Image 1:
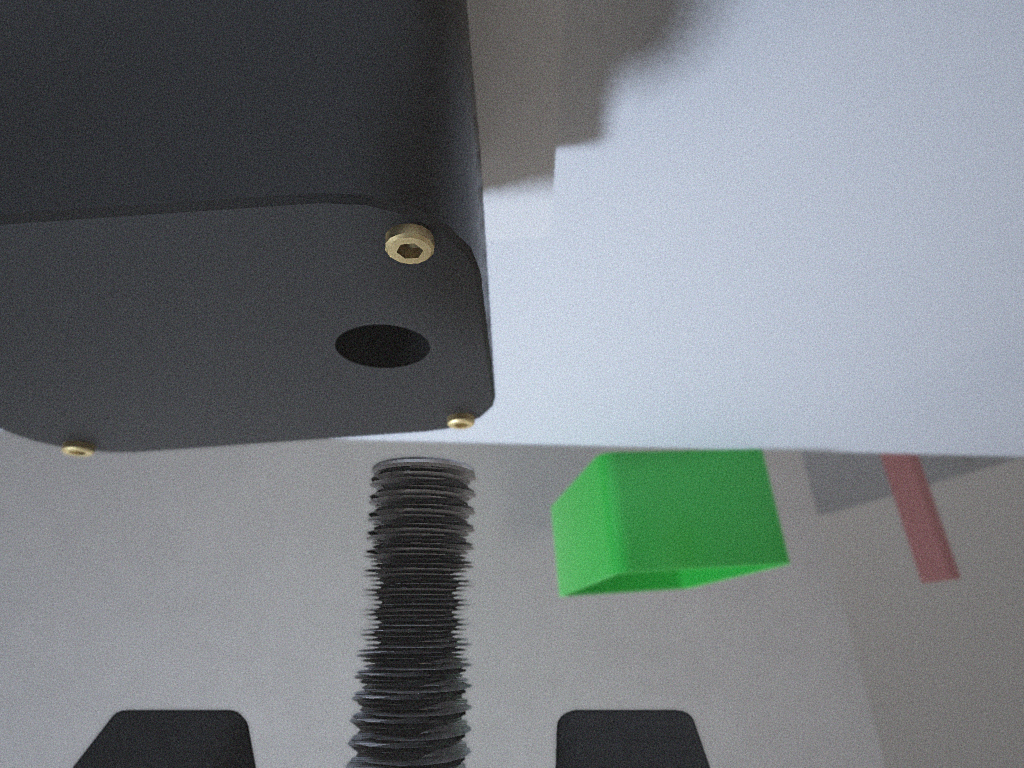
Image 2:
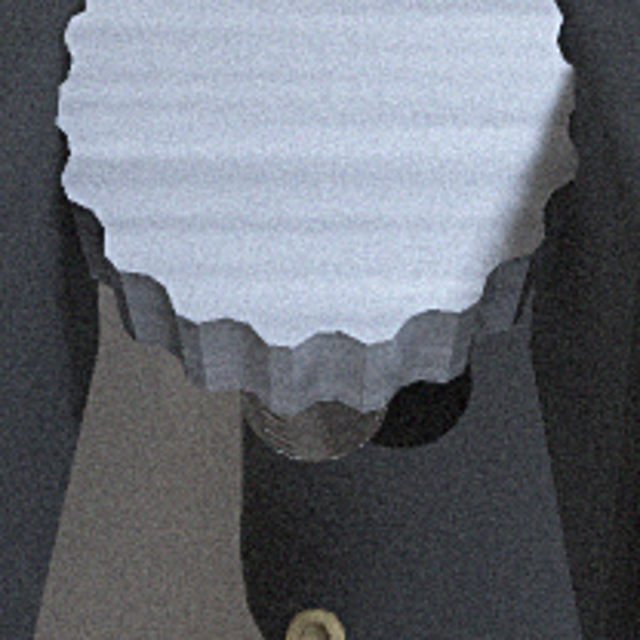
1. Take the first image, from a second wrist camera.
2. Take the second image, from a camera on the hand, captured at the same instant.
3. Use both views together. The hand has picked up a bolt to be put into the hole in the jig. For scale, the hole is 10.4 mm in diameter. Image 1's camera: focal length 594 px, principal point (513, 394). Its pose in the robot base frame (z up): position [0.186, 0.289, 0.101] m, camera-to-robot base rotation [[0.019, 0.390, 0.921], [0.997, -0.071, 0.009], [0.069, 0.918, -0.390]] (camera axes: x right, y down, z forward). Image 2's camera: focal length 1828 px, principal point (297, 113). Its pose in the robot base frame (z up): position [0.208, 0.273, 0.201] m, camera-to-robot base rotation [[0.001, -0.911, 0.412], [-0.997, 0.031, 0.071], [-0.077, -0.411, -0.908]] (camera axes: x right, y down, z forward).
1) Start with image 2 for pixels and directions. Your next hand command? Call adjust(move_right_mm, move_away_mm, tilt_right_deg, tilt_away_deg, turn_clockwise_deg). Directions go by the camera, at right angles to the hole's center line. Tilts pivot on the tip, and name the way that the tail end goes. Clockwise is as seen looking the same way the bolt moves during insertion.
adjust(6.0, 4.4, -4, -2, 0)
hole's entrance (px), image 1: (383, 347)
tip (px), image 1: (424, 468)
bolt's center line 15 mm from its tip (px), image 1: (415, 641)
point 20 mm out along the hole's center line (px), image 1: (379, 527)
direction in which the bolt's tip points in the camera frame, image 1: [0.00, -0.94, 0.34]
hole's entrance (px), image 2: (401, 379)
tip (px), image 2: (315, 391)
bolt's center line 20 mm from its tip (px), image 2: (316, 274)
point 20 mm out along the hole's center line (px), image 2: (393, 293)
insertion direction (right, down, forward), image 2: [0.08, 0.41, 0.91]
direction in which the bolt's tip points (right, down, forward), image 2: [0.01, 0.46, 0.89]
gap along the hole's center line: 15.9 mm
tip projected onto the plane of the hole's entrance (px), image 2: (330, 450)
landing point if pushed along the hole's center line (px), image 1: (422, 321)
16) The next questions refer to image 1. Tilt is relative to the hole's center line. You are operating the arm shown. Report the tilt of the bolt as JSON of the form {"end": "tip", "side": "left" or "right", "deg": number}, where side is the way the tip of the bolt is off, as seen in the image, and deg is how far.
{"end": "tip", "side": "right", "deg": 3}
